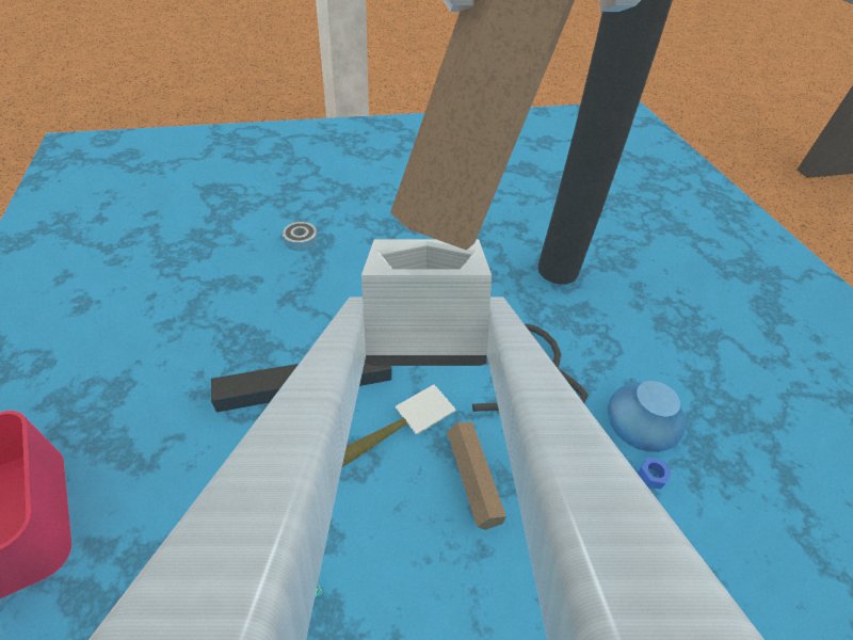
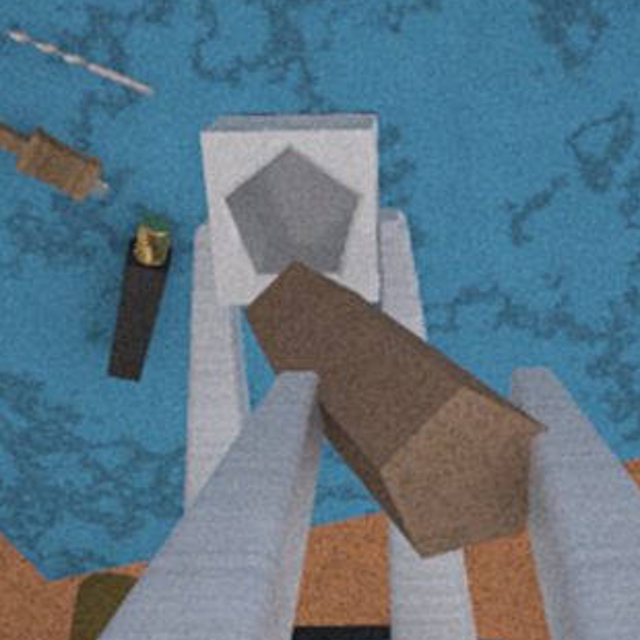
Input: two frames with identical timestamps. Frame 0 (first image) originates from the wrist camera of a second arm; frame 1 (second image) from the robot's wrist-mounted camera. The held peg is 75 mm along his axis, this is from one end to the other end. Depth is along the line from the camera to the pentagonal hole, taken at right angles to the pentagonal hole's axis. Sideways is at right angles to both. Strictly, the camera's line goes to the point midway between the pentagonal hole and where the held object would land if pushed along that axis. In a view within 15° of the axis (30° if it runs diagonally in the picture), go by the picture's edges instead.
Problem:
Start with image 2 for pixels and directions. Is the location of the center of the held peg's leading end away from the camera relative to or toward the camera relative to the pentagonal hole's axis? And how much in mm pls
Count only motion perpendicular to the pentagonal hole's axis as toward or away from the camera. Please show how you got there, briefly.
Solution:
Image 2: tip at [302, 319], pentagonal hole at [292, 220]
Image 1: tip at [434, 231], pentagonal hole at [426, 255]
Let g be the gap along the axis, d the offset away from image 2's camera, and s the offset to the right in image 2
s ≈ 7.8 mm
In image 2 it looks 15.4 mm out along the axis: 0.26 g + 0.96 d - 0.08 s = 15.4
In image 1 it looks 5.4 mm out along the axis: 0.96 g - 0.27 d - 0.11 s = 5.4
Solving: g = 10.4 mm, d = 13.9 mm
So: away, 13.9 mm
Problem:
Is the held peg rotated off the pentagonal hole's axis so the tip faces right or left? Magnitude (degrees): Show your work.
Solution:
Tip at [302, 319]
50 mm back along its center line: [395, 407]
If it were straight, that would be at [266, 440]
The difference has a component of 109.6 px right
At about 7.33 px/mm, that's 109.6 / 7.33 = 15.0 mm
Its rear end leans asin(15.0 / 50) = 17° that way, so its tip points left
So: left, 17 degrees
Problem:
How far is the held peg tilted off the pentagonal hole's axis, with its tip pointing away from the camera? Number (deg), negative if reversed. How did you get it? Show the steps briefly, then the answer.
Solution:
Tip at [302, 319]
50 mm back along its center line: [395, 407]
If it were straight, that would be at [266, 440]
The difference has a component of 64.5 px toward the camera
At about 6.65 px/mm, that's 64.5 / 6.65 = 9.7 mm
Its rear end leans asin(9.7 / 50) = 11° that way, so its tip points away from the camera
So: 11
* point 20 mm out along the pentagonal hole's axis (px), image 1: [426, 177]
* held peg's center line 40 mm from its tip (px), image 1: [504, 45]
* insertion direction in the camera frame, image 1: [0.00, 0.91, 0.41]
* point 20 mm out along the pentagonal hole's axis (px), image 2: [279, 248]
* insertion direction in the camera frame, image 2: [0.00, -0.41, 0.91]
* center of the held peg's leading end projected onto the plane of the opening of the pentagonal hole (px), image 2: [307, 301]
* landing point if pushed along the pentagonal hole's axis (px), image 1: [434, 274]
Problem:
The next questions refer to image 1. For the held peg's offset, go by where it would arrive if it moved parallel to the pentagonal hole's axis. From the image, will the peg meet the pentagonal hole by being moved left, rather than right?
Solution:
Yes
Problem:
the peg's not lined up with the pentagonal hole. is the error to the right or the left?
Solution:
to the right
